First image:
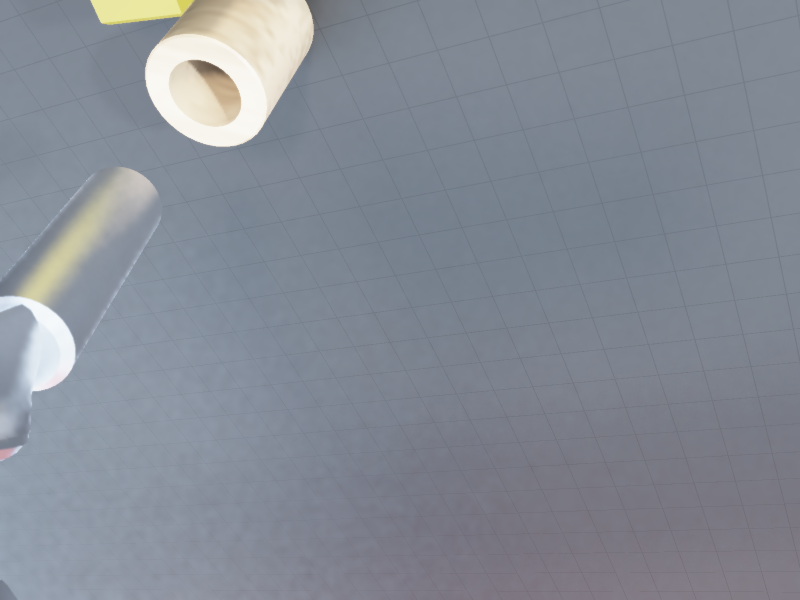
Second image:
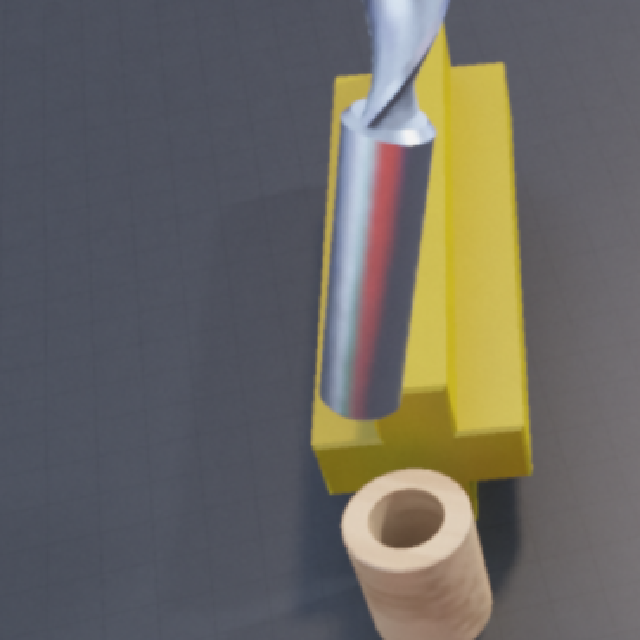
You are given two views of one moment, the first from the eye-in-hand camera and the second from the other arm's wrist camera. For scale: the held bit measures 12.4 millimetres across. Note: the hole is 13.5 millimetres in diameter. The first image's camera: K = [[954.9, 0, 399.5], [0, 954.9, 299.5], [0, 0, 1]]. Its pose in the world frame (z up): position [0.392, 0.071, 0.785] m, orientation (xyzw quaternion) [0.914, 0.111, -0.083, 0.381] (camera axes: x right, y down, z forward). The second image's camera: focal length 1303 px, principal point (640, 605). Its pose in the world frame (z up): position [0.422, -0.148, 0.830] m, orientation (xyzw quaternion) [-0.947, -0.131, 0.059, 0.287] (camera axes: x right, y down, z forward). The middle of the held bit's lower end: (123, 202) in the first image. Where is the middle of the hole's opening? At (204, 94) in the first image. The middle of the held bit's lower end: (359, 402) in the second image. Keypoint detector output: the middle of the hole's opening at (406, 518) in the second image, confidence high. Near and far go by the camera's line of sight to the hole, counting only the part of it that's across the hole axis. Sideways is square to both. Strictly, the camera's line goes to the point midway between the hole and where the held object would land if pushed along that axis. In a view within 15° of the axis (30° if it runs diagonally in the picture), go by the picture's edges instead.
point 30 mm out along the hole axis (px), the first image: (130, 197)
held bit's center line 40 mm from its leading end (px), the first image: (32, 327)
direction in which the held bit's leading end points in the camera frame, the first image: [0.01, -0.46, 0.89]
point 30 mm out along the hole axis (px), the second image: (370, 398)
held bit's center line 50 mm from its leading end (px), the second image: (393, 79)
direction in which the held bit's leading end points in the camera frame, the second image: [-0.22, 0.74, 0.64]
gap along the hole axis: 30.1 mm
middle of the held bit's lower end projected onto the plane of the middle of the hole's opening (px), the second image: (396, 522)
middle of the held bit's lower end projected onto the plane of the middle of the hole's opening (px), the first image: (198, 98)
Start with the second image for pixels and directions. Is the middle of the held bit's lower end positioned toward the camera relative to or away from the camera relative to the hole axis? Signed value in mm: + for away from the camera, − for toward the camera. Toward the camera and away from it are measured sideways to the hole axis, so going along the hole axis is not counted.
-0.4
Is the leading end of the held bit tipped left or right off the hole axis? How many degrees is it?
left, 19°
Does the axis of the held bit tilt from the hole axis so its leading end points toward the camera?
yes
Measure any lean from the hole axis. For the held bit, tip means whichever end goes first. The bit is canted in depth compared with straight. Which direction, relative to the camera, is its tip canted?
Toward the camera
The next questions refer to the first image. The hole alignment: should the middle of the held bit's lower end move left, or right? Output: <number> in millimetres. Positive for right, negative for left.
0.4
